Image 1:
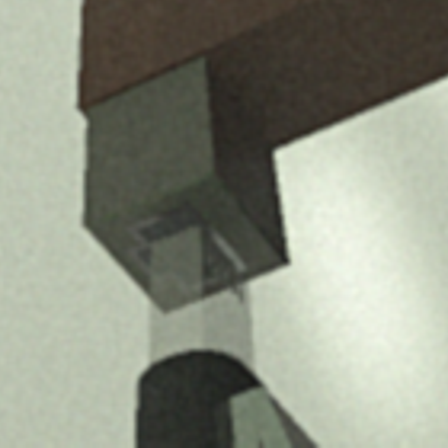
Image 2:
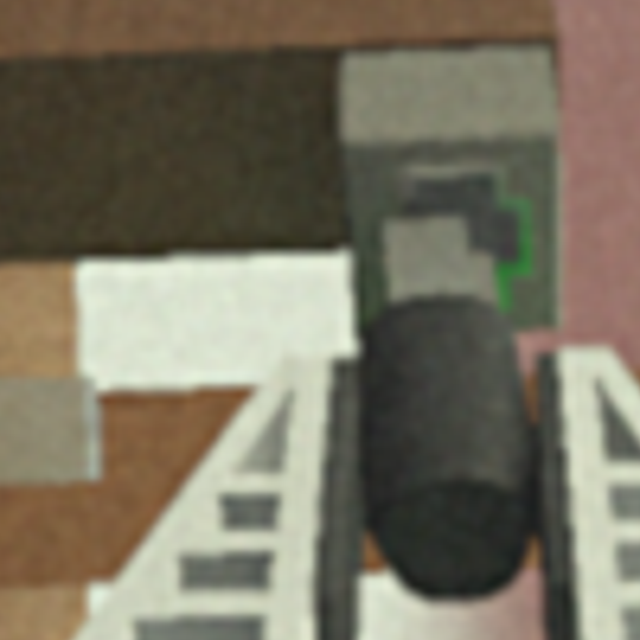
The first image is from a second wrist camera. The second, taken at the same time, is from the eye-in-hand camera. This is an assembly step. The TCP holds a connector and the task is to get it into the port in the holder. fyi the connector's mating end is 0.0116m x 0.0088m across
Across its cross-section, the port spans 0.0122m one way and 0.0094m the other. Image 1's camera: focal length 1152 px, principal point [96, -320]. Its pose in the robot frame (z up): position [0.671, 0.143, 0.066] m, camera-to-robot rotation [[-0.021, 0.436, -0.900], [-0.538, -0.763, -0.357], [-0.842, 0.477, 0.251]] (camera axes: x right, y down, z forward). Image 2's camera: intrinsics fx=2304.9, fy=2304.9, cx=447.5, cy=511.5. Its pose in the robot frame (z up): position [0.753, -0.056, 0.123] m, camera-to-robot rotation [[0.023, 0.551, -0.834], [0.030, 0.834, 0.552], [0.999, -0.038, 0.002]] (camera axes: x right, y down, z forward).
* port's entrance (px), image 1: [187, 248]
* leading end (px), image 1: [201, 262]
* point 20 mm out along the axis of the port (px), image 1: [196, 413]
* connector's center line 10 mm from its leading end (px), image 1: [202, 343]
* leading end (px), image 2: [425, 279]
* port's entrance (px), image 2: [454, 239]
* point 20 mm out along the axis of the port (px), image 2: [461, 354]
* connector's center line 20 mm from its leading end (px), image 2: [440, 401]
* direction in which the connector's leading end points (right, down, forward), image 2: [-0.07, -0.55, 0.83]
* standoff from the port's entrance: 4.1 mm
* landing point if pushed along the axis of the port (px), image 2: [425, 257]
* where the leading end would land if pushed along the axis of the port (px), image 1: [199, 232]

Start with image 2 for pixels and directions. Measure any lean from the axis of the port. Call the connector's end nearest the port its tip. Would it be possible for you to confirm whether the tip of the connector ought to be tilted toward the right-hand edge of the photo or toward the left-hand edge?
It ought to be tilted toward the right-hand edge.

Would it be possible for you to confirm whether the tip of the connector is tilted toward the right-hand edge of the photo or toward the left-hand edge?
It is tilted toward the left-hand edge.

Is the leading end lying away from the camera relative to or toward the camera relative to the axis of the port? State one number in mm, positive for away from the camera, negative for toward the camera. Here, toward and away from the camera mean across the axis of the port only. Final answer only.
1.7

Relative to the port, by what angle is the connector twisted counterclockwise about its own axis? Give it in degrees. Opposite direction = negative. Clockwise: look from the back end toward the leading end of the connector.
0

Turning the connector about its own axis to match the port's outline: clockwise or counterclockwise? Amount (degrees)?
0°
